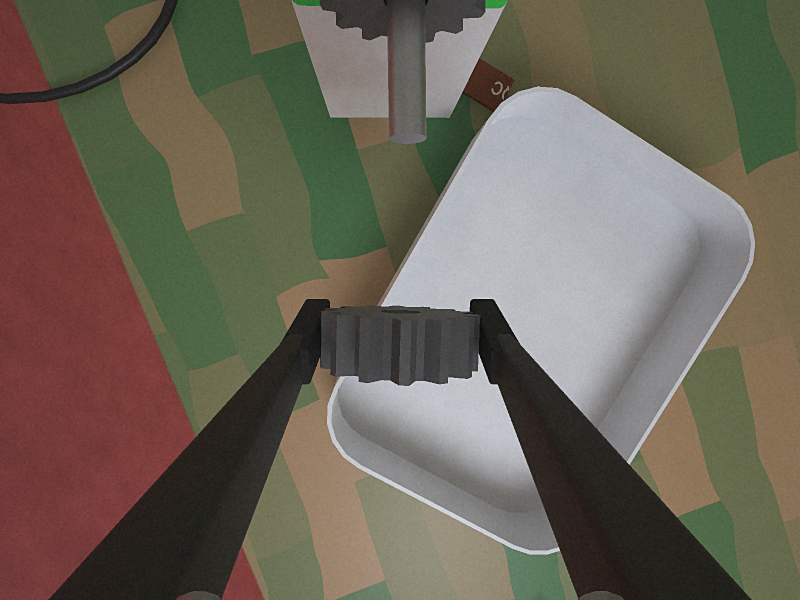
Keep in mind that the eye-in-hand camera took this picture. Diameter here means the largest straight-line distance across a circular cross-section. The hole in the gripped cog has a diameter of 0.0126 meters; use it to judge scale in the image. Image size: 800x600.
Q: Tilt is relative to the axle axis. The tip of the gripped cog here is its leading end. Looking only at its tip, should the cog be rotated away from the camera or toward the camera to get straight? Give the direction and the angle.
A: Toward the camera, 2°

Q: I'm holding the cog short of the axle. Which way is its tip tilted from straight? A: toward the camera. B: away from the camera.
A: B

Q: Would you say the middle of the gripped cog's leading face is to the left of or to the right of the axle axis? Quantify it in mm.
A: Left, 2.8 mm

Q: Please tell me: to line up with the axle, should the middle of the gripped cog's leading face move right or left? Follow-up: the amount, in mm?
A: Right, 2.8 mm

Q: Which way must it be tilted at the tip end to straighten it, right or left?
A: left

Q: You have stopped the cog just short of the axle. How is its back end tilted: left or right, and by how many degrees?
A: Left, 3°

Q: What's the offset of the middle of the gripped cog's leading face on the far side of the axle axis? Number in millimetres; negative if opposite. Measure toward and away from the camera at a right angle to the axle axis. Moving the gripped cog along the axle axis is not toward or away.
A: 5.5

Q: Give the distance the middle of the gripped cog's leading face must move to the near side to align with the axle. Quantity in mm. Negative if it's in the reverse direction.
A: 5.5

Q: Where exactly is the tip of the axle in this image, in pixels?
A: (407, 138)

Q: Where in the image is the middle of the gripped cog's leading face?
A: (400, 311)

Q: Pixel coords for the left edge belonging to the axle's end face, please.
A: (389, 139)

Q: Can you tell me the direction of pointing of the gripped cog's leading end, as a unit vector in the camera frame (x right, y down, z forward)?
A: [0.03, -1.00, -0.06]

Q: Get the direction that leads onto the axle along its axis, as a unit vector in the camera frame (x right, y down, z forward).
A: [-0.02, -1.00, -0.09]

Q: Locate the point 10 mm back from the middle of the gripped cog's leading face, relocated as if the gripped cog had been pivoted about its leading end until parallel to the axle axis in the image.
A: (401, 343)

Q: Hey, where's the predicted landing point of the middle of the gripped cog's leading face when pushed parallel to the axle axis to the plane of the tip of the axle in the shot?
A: (398, 144)

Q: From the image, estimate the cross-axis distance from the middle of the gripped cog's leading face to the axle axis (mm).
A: 6.2 mm
